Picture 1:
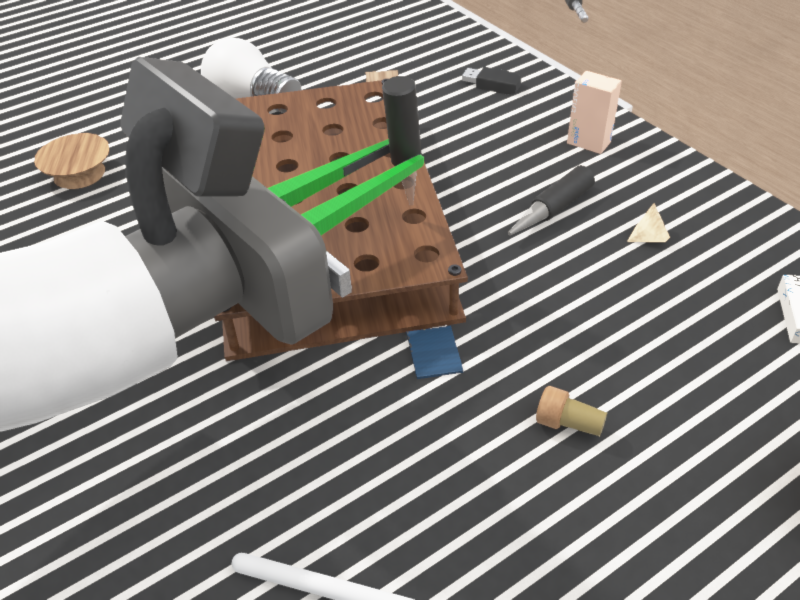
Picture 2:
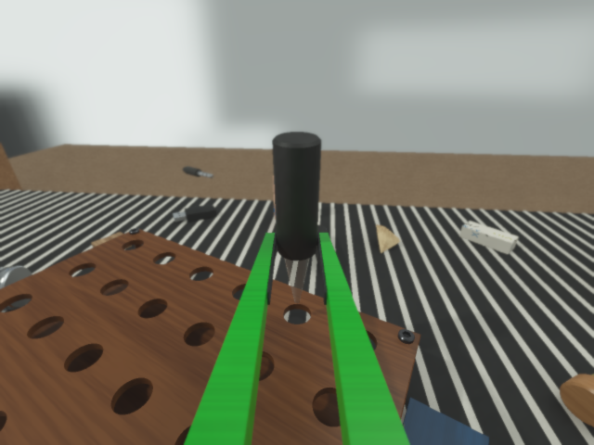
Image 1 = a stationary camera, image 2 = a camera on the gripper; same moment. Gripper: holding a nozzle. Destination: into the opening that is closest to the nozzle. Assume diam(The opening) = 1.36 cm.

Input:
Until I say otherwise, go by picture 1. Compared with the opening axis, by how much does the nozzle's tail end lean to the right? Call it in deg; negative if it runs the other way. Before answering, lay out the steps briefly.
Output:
Leading end at (411, 204)
50 mm back along its center line: (403, 128)
If it were straight, that would be at (409, 125)
The difference has a component of 6.2 px to the left
At about 1.99 px/mm, that's 6.2 / 1.99 = 3.1 mm
Its tail end leans asin(3.1 / 50) = 4° that way, so its leading end points to the right
Final answer: -4
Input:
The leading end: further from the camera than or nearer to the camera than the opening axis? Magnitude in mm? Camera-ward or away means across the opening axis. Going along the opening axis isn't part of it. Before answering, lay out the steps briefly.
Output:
Picture 1: leading end at (411, 204), opening at (414, 216)
Picture 2: leading end at (297, 301), opening at (297, 313)
Let g be the gap along the axis, d the offset away from picture 1's camera, and s the offset to the right in picture 1
s ≈ -1.4 mm
In picture 1 it looks 6.7 mm out along the axis: 0.78 g + 0.63 d = 6.7
In picture 2 it looks -0.1 mm across the axis (right is positive): -0.76 d + 0.65 s = -0.1
Solving: g = 9.5 mm, d = -1.1 mm
Final answer: nearer, 1.1 mm
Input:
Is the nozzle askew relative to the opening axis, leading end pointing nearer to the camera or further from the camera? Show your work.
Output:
If it were straight, the nozzle would be seen about 52° from end-on
It's seen about 49° from end-on
Its tail end leans 52 - 49 = 3° nearer to the camera, so its leading end points further from the camera
Final answer: further
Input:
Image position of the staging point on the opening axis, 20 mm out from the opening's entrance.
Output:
(413, 187)
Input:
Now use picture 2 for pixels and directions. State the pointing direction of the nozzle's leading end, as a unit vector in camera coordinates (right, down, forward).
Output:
[0.00, 0.85, 0.53]
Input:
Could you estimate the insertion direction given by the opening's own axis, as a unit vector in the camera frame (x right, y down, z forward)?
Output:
[0.00, 0.89, 0.46]
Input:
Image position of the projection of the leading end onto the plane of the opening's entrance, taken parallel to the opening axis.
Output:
(297, 316)
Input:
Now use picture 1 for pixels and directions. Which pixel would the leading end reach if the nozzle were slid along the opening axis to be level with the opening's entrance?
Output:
(411, 217)
